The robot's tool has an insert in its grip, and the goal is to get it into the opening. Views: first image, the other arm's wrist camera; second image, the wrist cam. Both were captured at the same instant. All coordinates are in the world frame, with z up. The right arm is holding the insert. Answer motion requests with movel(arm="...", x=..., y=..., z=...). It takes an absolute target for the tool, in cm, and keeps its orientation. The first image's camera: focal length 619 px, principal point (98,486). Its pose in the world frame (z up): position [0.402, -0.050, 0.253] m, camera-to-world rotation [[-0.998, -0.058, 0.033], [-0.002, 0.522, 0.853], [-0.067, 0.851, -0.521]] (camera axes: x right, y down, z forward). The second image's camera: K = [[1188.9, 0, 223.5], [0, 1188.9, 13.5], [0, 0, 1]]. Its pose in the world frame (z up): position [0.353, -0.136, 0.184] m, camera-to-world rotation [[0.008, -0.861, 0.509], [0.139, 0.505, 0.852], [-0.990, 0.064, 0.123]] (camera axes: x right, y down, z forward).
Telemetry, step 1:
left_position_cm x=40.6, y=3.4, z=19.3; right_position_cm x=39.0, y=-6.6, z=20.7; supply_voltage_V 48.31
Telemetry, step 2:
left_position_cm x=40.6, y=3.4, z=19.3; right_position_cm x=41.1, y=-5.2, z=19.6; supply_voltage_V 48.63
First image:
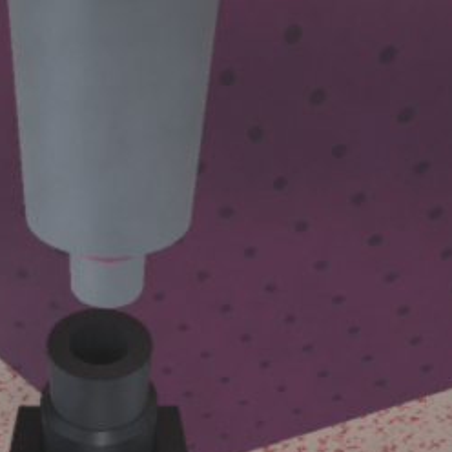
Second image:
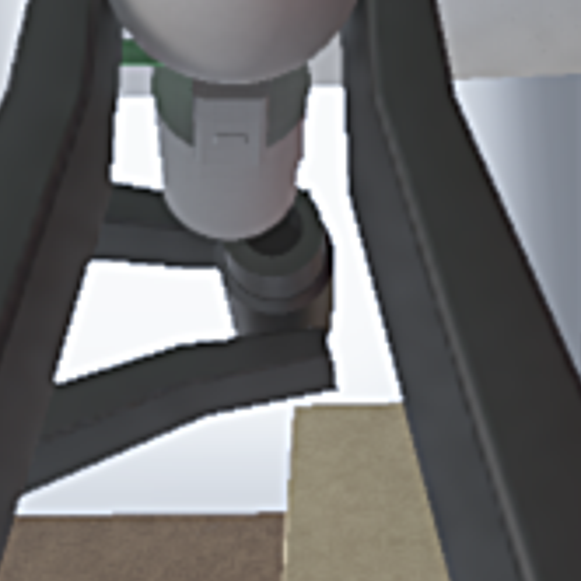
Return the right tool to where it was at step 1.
movel(arm="right", x=39.0, y=-6.6, z=20.7)
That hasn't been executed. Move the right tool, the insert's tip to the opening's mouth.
movel(arm="right", x=41.2, y=-4.0, z=19.2)
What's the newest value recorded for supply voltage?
48.63 V
